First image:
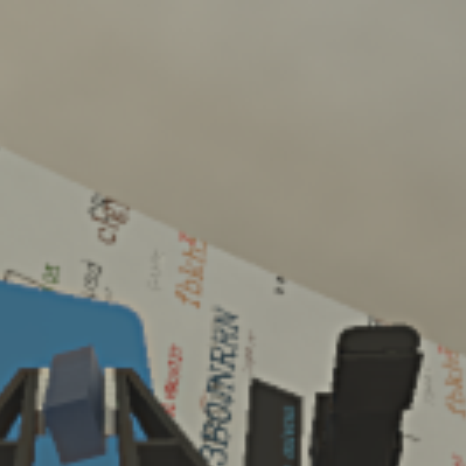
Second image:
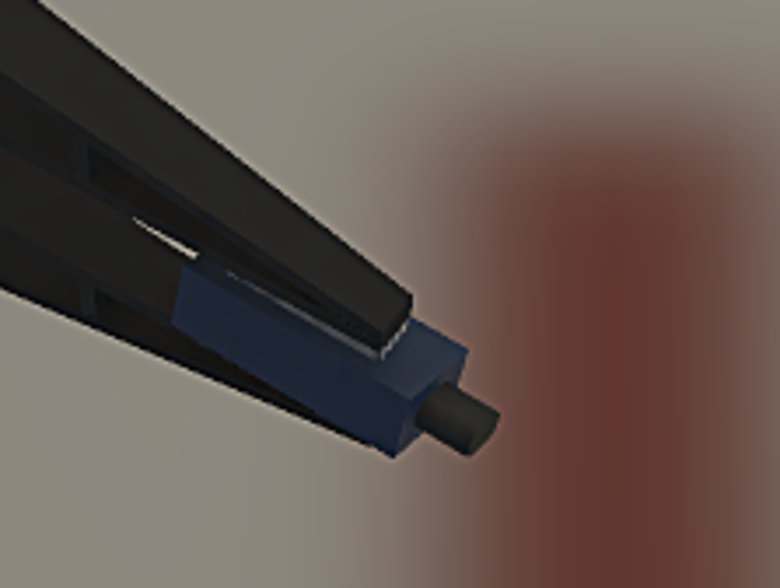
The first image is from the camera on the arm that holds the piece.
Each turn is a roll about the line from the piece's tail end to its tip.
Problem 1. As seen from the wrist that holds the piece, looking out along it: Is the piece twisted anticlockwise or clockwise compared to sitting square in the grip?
Anticlockwise
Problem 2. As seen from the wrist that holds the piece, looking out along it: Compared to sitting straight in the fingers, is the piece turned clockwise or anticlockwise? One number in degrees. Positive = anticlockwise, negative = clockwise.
17
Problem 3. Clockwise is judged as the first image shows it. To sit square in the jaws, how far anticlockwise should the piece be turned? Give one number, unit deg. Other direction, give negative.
-17
